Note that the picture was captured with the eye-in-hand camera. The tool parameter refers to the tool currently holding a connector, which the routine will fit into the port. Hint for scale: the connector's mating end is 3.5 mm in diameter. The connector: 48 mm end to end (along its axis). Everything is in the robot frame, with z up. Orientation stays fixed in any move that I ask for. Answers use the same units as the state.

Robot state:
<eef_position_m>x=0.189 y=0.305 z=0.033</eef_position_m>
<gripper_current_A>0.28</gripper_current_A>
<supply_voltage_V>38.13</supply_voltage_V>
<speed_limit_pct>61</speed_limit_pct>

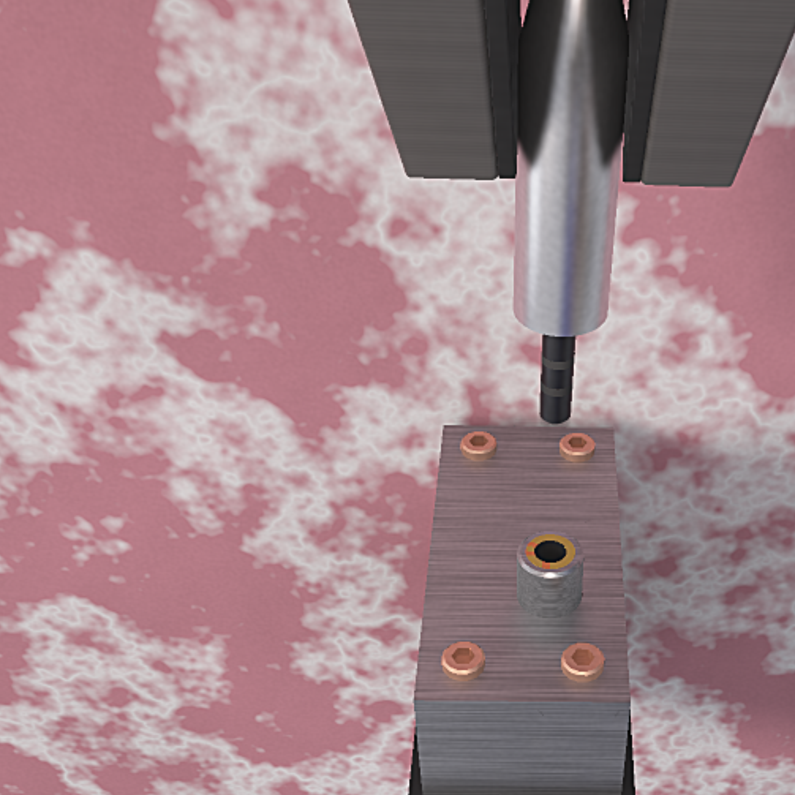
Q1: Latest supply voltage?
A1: 38.13 V

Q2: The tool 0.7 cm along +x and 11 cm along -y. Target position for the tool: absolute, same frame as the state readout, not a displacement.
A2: x=0.196 y=0.195 z=0.033
